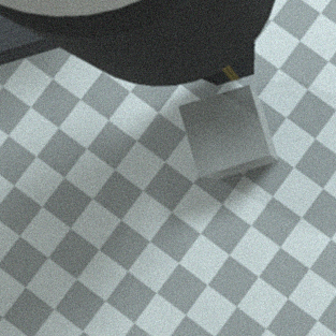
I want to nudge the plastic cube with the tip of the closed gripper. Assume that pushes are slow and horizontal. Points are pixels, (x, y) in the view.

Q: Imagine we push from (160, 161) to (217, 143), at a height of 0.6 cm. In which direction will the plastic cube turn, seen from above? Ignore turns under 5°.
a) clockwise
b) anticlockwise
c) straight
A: c

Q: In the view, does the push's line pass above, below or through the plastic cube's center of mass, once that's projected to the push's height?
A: Through it

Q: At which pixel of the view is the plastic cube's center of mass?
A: (232, 135)
